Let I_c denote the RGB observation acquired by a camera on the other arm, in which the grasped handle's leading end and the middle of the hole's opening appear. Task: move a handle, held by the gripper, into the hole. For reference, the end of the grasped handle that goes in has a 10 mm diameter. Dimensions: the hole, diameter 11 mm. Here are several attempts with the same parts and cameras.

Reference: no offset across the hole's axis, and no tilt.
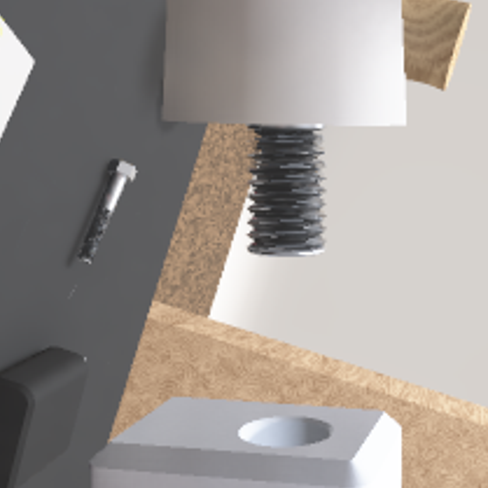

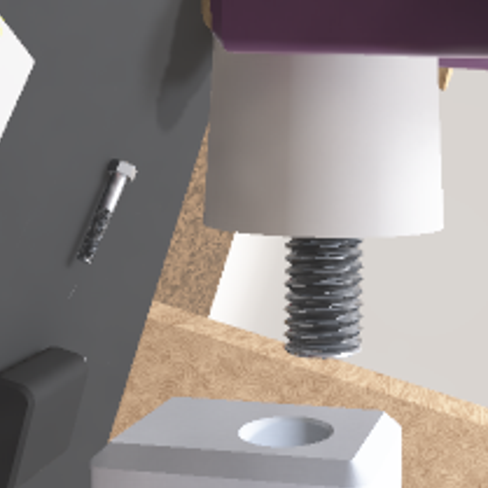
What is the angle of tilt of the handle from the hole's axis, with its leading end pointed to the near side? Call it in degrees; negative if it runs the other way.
1
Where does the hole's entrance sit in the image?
(286, 431)

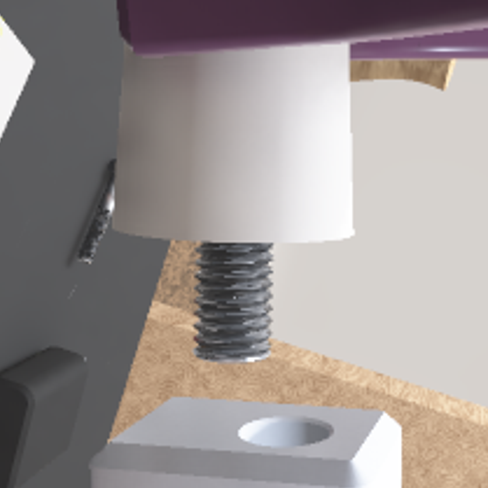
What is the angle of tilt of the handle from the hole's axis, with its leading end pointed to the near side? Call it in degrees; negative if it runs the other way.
1
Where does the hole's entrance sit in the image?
(286, 431)

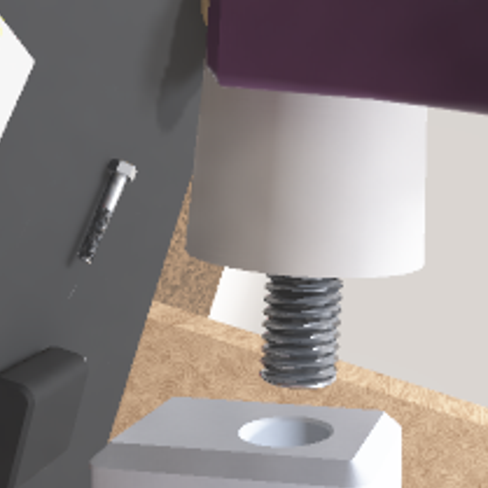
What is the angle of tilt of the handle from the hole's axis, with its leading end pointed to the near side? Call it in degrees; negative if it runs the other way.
-1
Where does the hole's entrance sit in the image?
(286, 431)

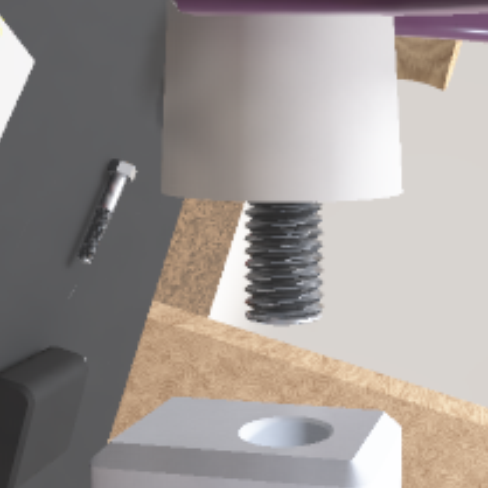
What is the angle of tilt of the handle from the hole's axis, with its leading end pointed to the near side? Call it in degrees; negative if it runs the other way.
0
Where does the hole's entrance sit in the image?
(286, 431)

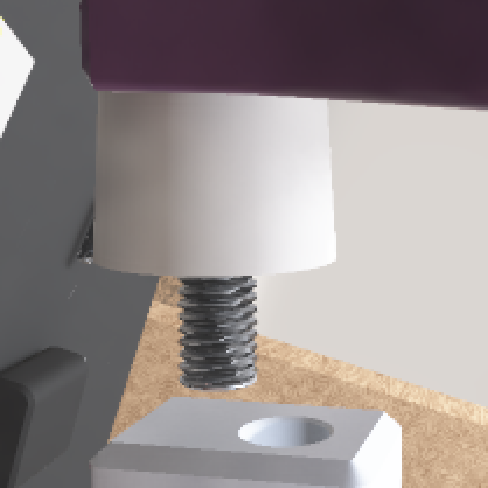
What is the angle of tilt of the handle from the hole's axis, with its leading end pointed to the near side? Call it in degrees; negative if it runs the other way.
0
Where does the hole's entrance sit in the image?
(286, 431)

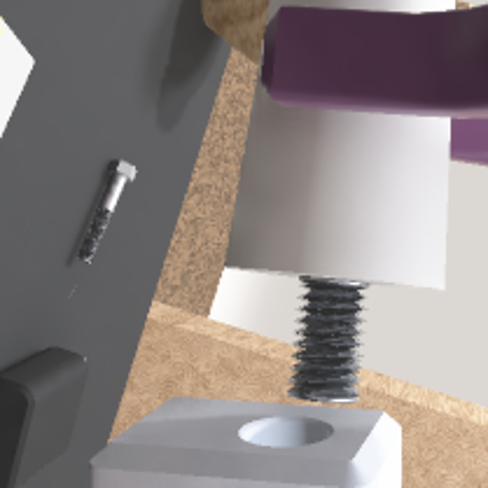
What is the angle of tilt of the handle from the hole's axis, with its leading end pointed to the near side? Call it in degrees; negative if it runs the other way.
11
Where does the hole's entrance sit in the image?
(286, 431)

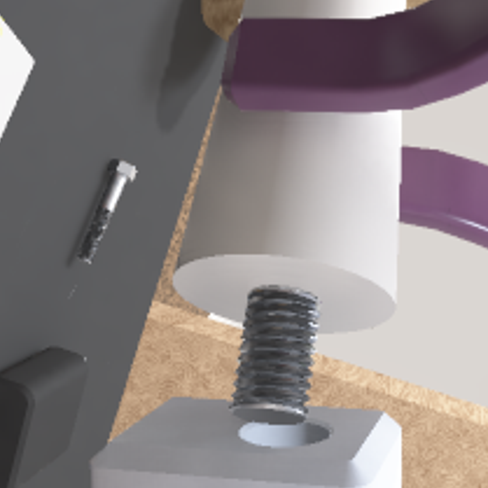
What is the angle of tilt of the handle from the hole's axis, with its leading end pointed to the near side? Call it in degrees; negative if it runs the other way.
31
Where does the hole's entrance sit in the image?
(286, 431)
